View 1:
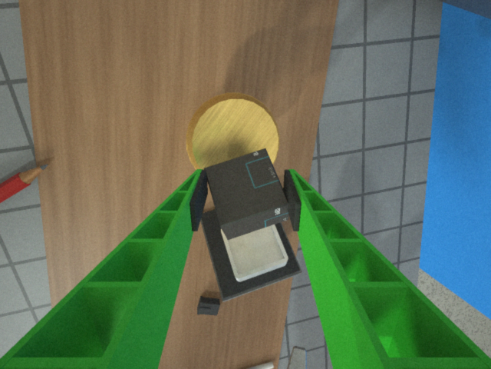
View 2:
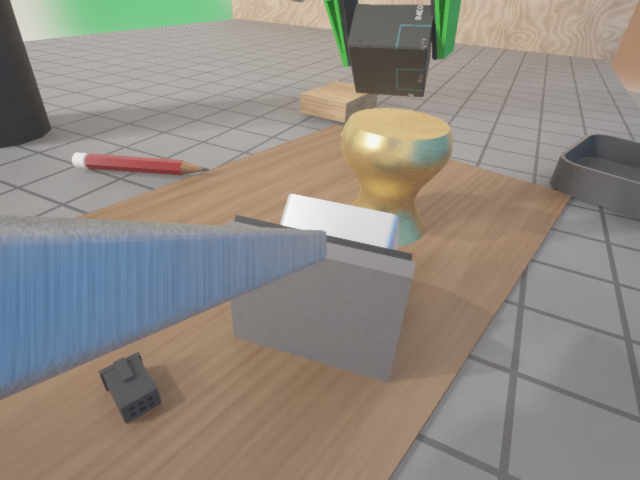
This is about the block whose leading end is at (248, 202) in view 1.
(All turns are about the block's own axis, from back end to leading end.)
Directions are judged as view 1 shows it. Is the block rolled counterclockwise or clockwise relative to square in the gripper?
Counterclockwise

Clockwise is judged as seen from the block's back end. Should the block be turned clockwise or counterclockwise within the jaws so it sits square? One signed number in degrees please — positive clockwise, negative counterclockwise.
18

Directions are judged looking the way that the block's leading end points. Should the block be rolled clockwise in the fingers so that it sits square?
Yes

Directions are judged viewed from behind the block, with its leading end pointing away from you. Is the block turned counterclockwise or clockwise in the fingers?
Counterclockwise

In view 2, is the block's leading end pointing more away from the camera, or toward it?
Toward
